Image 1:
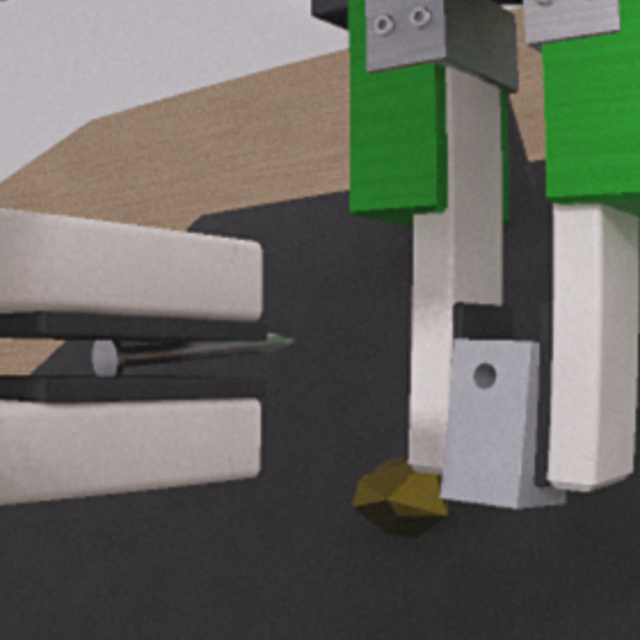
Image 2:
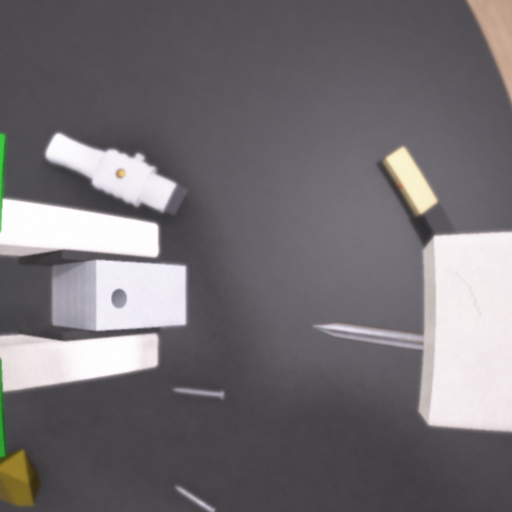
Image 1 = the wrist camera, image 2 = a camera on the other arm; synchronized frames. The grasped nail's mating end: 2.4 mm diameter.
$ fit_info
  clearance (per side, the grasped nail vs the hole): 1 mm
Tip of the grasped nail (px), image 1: (293, 341)
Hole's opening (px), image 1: (484, 376)
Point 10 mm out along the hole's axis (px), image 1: (455, 371)
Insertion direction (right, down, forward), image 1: [0.72, 0.11, 0.69]
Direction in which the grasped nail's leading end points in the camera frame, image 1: [0.79, -0.06, 0.61]
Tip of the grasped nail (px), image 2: (313, 326)
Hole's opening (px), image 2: (119, 298)
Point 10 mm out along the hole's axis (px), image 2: (149, 298)
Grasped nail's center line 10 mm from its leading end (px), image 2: (382, 336)
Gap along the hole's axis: 45.7 mm
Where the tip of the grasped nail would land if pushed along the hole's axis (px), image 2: (115, 315)
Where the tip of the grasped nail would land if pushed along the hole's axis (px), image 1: (466, 368)
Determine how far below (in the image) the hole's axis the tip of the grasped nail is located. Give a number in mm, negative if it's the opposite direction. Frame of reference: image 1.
-0.8
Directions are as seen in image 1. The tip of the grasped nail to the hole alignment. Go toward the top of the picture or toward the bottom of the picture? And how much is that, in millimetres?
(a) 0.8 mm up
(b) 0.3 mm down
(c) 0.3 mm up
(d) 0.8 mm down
d
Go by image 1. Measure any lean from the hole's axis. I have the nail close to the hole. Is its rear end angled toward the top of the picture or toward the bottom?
Bottom
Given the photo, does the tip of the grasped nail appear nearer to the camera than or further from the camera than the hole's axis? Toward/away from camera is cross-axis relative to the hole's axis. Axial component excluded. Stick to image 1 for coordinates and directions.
Further
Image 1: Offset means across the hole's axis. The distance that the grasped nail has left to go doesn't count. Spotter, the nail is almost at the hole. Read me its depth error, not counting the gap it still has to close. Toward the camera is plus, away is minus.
-3.7 mm
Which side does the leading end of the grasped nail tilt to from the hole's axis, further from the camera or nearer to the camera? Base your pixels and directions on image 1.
Nearer
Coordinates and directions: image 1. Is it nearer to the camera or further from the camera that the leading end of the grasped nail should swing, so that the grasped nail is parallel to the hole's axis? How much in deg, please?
5° further
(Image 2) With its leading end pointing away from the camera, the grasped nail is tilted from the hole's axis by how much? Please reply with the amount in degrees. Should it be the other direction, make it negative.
-10
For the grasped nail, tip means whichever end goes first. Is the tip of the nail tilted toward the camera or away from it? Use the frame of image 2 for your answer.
toward
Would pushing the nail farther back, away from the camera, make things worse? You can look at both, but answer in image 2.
No
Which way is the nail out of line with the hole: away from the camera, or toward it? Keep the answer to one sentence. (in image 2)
It is out of line toward the camera.
